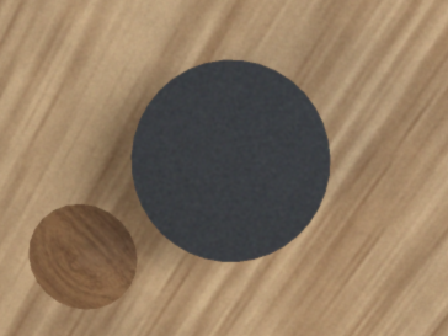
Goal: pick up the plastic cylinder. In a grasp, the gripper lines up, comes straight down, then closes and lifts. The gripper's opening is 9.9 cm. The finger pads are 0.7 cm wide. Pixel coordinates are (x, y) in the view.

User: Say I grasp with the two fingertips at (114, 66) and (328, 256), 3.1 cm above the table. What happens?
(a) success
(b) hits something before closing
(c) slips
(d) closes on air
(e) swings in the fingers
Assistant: a
